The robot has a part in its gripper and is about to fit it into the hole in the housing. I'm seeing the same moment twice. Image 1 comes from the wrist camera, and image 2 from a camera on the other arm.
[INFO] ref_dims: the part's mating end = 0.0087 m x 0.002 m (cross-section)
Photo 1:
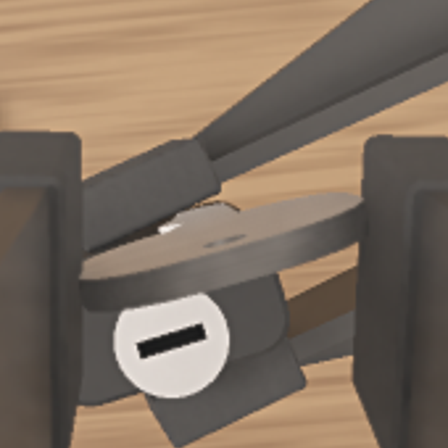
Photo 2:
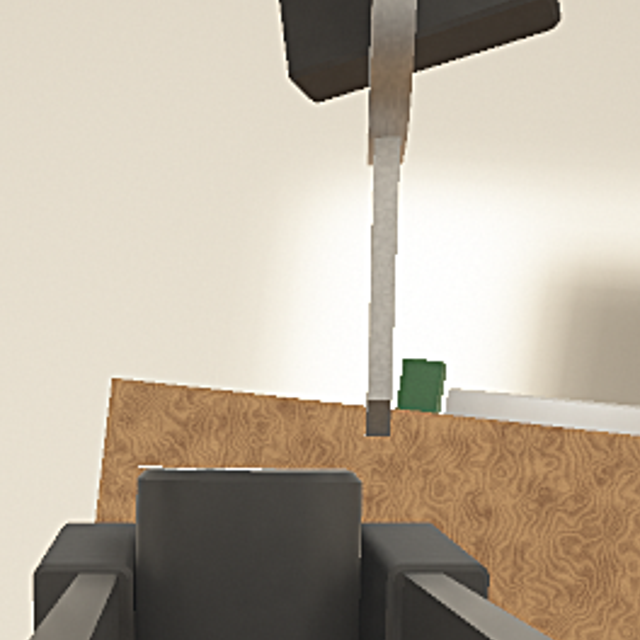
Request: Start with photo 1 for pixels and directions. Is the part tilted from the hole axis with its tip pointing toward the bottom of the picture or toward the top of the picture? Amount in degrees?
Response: 0°
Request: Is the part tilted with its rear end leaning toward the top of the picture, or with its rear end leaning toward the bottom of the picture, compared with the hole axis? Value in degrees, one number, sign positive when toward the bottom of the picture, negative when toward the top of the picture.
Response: 0
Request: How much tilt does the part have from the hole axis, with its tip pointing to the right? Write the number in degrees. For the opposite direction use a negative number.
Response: -2
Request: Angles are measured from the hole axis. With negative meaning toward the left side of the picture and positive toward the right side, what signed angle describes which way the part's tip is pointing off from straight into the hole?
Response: -2°
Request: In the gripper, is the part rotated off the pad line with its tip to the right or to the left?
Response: Left
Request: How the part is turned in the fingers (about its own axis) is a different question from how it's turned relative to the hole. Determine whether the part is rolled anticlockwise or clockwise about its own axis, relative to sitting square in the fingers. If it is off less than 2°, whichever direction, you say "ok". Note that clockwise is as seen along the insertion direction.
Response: Anticlockwise
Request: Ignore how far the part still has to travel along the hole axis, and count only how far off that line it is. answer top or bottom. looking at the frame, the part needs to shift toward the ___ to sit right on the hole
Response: bottom
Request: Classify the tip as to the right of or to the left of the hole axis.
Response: Right
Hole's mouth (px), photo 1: [171, 341]
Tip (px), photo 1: [188, 218]
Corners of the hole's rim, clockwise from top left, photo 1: [135, 343], [202, 322], [207, 338], [140, 359]
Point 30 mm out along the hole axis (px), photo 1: [181, 395]
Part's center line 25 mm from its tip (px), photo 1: [207, 237]
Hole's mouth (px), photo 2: [213, 468]
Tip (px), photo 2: [377, 436]
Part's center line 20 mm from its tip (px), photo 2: [385, 193]
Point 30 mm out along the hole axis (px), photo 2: [218, 136]
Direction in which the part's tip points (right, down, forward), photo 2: [-0.01, 0.99, 0.13]
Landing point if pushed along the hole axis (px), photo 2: [376, 471]
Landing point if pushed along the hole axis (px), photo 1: [187, 216]
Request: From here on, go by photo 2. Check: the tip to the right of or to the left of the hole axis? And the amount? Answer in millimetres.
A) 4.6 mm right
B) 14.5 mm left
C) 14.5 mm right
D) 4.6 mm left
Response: C
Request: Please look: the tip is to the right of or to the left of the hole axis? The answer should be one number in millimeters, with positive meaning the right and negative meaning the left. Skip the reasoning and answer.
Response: 14.5
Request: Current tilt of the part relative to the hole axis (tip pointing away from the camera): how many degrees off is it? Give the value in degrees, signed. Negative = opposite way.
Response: 2
